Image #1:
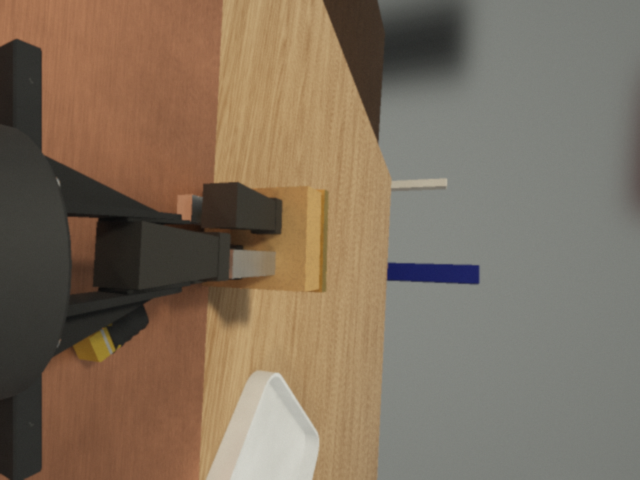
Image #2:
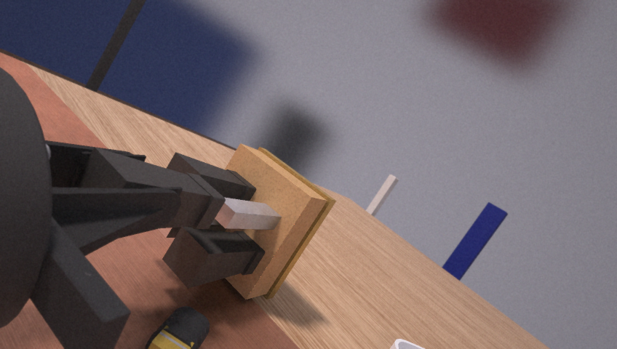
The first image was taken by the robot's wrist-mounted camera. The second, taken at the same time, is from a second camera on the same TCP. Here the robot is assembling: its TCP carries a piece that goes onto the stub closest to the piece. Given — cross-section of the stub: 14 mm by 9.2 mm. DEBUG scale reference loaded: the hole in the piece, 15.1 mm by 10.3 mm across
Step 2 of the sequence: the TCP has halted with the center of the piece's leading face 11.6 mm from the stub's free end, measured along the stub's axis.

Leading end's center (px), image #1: (214, 256)
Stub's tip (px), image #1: (224, 263)
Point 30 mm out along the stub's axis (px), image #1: (180, 264)
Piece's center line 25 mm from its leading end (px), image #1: (174, 255)
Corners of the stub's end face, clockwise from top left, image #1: (217, 249), (233, 249), (232, 278), (216, 277)
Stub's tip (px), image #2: (221, 212)
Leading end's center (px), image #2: (202, 201)
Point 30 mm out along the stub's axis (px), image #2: (173, 207)
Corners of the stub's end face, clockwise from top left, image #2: (217, 196), (235, 212), (225, 228), (207, 211)
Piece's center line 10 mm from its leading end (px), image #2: (186, 199)
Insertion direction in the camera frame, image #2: [0.43, 0.15, 0.89]
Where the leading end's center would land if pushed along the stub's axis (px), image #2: (219, 203)
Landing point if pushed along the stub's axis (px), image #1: (229, 256)
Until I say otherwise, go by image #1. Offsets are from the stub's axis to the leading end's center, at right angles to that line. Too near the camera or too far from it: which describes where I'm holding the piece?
Too near the camera.
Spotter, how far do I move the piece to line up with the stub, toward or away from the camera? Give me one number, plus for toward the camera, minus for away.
-3 mm
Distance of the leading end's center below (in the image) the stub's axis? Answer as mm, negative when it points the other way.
-3
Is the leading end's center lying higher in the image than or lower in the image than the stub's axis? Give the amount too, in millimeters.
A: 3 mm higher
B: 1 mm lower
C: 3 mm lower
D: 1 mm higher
A
